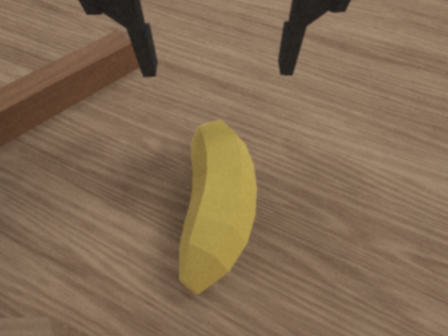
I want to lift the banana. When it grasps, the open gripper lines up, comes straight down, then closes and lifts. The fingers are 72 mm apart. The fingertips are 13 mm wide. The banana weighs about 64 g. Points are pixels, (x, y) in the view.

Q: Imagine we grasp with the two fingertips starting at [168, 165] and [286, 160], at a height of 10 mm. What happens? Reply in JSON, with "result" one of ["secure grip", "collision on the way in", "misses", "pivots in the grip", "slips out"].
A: {"result": "secure grip"}
